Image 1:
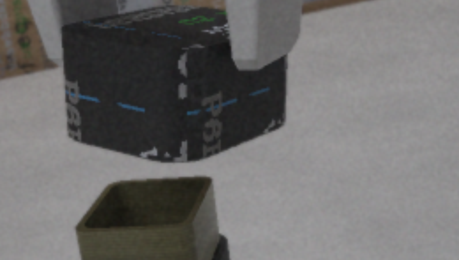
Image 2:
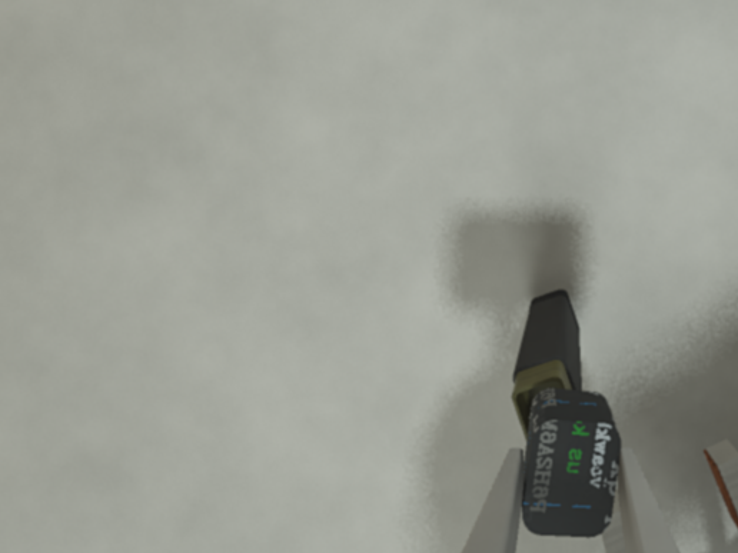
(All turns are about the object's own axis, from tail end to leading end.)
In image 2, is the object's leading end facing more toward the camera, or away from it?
Away
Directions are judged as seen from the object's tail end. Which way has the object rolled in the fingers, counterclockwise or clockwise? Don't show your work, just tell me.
Clockwise
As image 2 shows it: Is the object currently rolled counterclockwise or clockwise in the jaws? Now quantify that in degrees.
Clockwise, 8°
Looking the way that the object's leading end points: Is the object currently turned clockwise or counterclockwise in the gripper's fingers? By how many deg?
Clockwise, 8°
